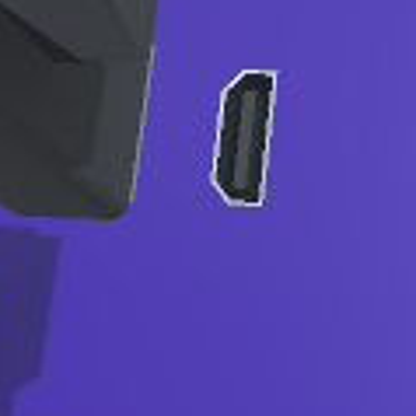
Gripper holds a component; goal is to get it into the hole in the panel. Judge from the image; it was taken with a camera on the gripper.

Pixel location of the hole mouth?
(243, 136)

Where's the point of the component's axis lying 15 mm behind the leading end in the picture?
(65, 70)

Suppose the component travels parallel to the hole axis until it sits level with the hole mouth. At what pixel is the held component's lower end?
(208, 212)

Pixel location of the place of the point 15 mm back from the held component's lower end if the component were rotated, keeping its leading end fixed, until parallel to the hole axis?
(66, 70)

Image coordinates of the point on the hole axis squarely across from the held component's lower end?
(164, 29)

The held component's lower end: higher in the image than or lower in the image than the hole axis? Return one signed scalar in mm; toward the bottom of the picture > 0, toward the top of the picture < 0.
8.6

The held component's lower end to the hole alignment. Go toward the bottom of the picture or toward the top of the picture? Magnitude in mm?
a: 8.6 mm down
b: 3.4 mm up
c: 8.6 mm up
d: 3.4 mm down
c

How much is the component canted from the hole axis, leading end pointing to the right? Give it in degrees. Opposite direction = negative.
0

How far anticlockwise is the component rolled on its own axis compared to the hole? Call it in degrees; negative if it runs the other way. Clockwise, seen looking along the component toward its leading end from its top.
0
